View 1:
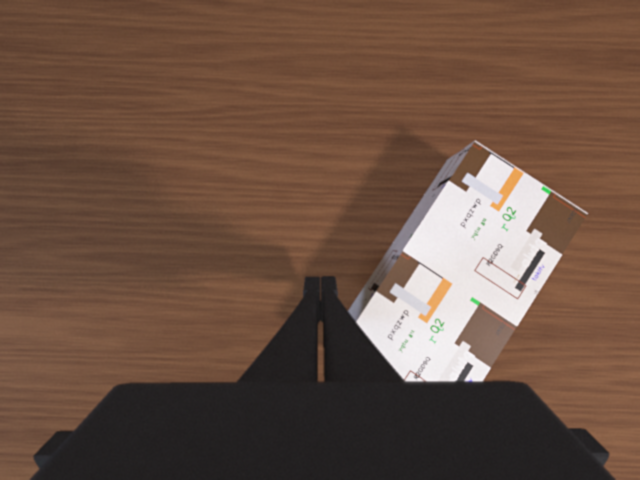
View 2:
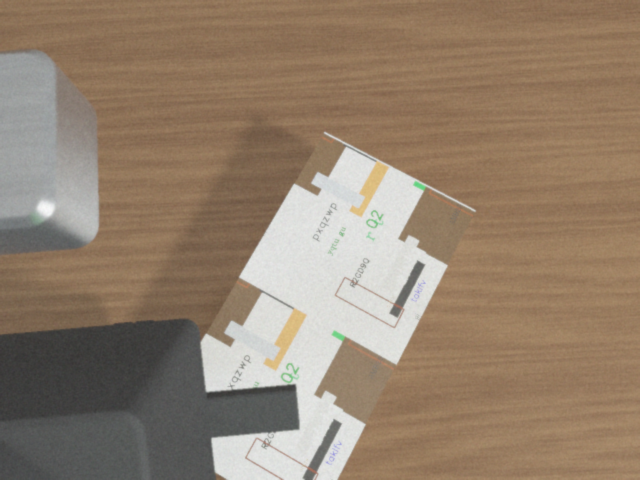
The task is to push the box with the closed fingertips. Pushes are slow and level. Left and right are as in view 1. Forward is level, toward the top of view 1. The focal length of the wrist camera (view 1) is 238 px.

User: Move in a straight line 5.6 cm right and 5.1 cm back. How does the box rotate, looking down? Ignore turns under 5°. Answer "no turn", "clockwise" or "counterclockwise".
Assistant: counterclockwise

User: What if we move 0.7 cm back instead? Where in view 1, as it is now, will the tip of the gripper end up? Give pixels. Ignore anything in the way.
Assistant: (320, 303)

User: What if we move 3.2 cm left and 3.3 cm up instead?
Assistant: (242, 305)
